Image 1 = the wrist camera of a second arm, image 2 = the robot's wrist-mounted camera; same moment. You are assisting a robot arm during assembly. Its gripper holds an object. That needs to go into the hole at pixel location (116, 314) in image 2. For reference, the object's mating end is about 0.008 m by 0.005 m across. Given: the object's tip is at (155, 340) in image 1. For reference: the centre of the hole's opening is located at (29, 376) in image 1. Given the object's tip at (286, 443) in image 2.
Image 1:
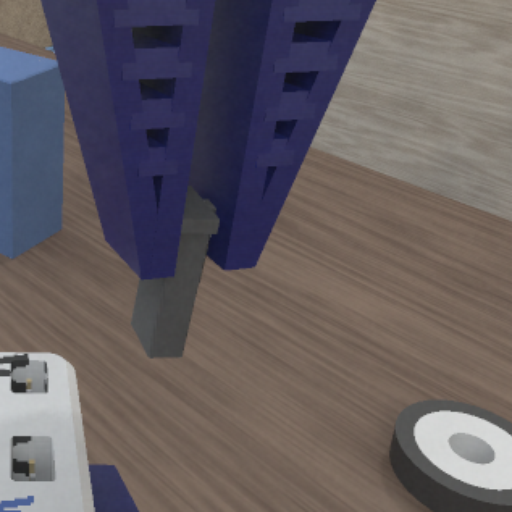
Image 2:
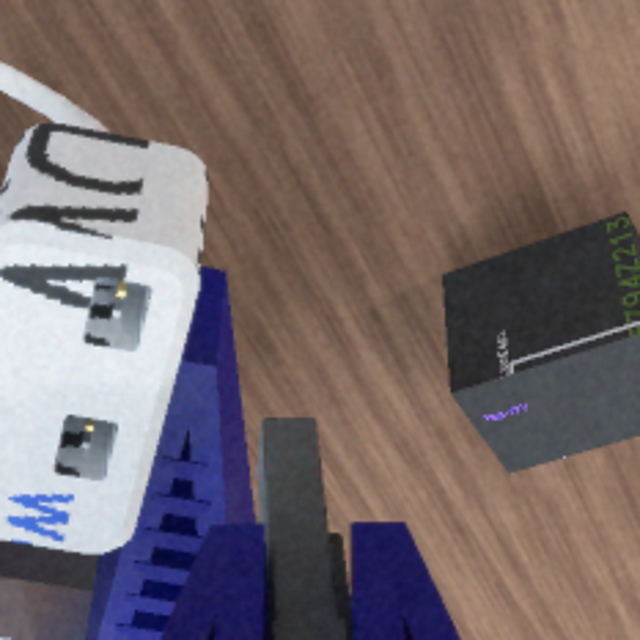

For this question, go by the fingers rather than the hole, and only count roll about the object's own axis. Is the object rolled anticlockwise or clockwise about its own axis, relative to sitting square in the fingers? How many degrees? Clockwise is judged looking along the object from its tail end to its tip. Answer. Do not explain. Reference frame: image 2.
5 deg clockwise
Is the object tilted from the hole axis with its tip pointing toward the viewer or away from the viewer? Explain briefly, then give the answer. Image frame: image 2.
If it were straight, the object would be seen about 47° from end-on
It's seen about 54° from end-on
Its tail end leans 54 - 47 = 7° away from the viewer, so its tip points toward the viewer
=> Toward
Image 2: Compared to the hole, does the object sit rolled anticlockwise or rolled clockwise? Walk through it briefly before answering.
Across its tip, its midline runs from (258, 444) to (313, 442)
Matched to the hole, that would run from (259, 441) to (312, 445)
So it's rolled about 10° anticlockwise
=> Anticlockwise
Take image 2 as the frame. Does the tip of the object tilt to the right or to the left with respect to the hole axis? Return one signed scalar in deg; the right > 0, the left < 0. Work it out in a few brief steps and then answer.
Tip at (286, 443)
10 mm back along its center line: (294, 543)
If it were straight, that would be at (285, 534)
The difference has a component of 10.2 px to the right
At about 11.81 px/mm, that's 10.2 / 11.81 = 0.9 mm
Its tail end leans asin(0.9 / 10) = 5° that way, so its tip points to the left
=> -5
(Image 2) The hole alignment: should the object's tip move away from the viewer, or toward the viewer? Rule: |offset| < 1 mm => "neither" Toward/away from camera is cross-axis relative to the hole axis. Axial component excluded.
Toward
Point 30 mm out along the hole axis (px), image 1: (32, 181)
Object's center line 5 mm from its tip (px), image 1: (162, 310)
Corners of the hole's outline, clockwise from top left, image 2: (96, 275), (153, 286), (137, 353), (81, 343)
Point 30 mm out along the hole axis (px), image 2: (70, 592)
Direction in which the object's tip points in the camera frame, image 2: [-0.07, -0.57, 0.82]
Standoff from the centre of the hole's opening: 8.3 mm
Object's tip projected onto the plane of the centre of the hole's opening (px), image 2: (286, 377)
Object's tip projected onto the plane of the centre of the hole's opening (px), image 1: (152, 393)
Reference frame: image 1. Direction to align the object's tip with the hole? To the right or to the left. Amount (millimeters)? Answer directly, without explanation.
17.6 mm left
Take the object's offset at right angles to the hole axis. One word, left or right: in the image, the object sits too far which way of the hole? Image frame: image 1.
right
